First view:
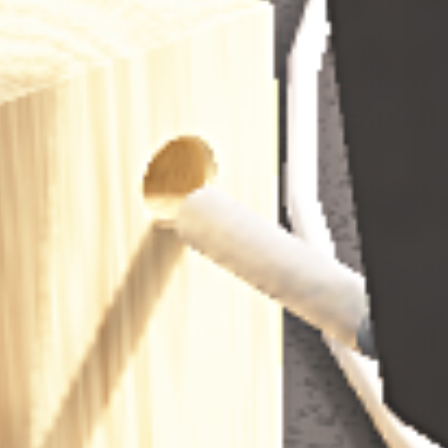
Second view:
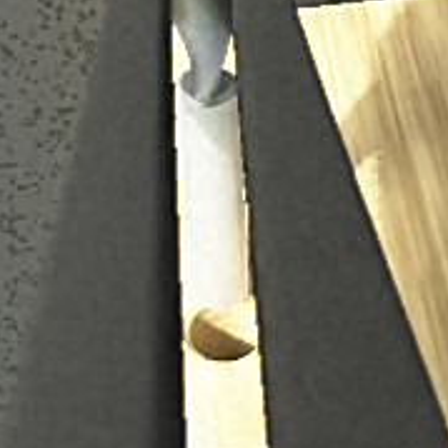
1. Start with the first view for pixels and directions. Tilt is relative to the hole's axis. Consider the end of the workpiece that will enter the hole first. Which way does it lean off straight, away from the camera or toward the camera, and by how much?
Away from the camera, 2°

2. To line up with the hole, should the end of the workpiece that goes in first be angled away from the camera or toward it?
toward

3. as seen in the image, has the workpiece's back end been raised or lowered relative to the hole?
it's been lowered.

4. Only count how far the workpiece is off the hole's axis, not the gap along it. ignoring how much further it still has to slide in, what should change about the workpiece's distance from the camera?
make it closer

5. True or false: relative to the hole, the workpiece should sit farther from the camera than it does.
False

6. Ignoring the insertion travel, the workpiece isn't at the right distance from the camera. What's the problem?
It's too far from the camera.

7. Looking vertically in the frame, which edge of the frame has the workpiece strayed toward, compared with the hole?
The bottom edge

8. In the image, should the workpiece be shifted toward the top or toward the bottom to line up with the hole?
Toward the top
